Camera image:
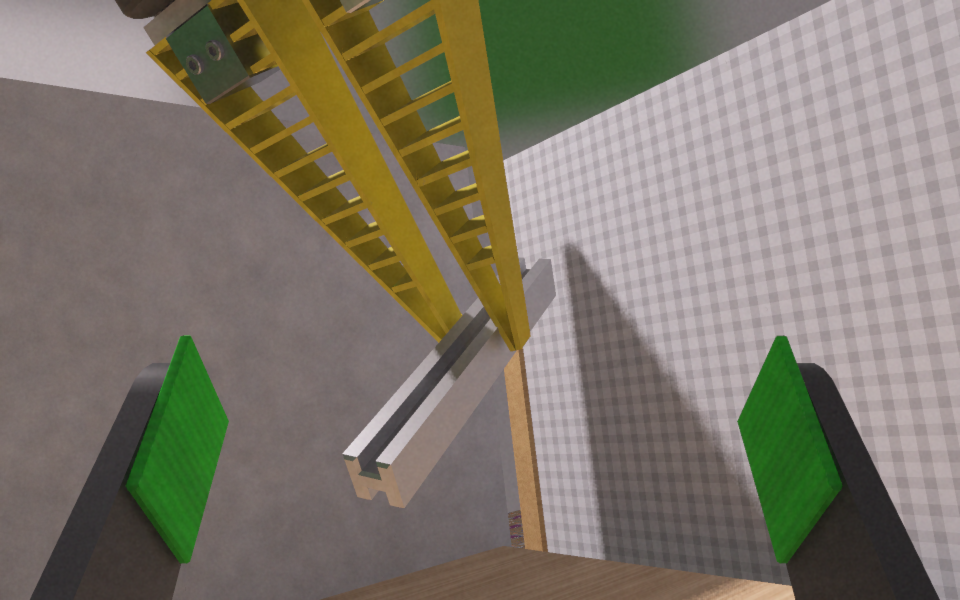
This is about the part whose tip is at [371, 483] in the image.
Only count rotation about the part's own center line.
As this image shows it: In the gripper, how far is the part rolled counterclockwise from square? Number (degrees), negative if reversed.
-19
